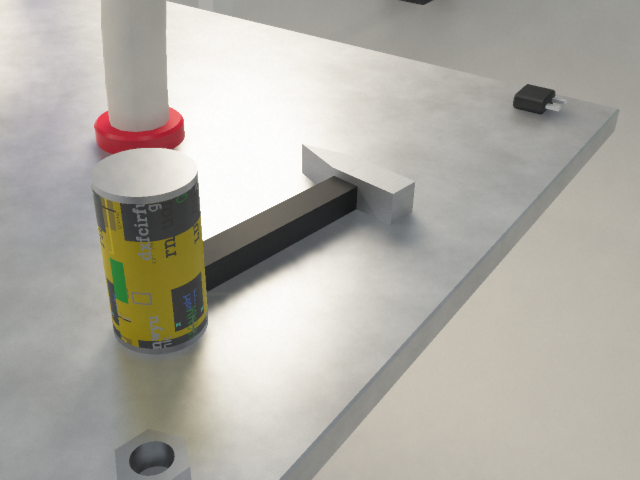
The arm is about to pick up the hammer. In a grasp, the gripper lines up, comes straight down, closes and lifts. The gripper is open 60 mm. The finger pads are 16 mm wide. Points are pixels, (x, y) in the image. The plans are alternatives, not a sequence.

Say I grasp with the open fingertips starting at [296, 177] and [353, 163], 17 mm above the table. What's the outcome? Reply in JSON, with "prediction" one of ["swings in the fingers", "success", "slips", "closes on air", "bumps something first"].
{"prediction": "swings in the fingers"}

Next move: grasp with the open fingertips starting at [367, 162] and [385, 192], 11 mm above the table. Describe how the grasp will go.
A finger hits the hammer on the way in.

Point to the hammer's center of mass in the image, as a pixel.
[353, 188]
